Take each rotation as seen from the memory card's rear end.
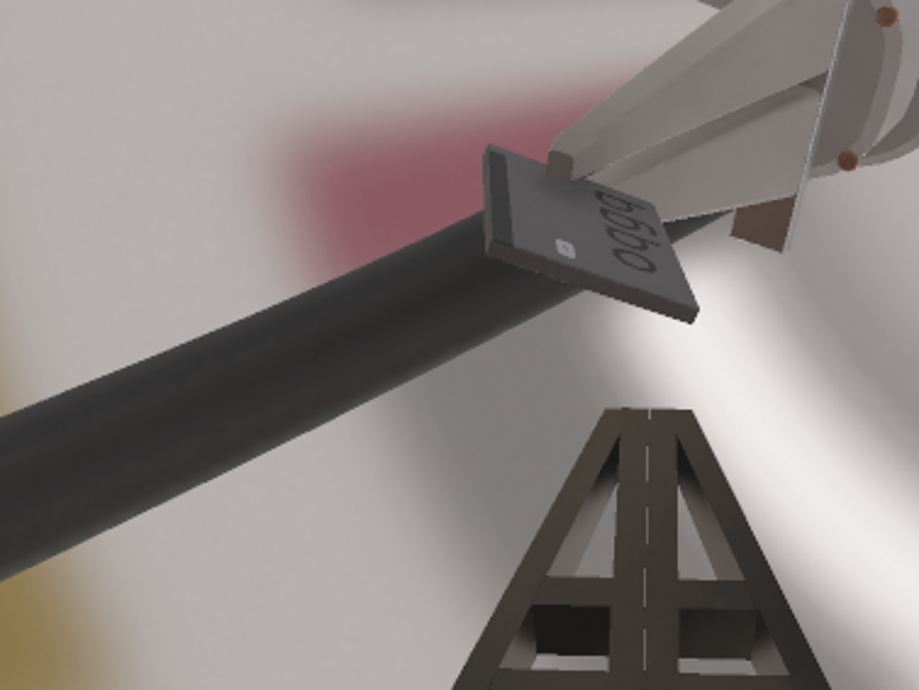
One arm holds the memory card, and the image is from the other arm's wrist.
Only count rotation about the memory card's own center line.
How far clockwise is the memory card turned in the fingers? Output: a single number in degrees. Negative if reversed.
-14
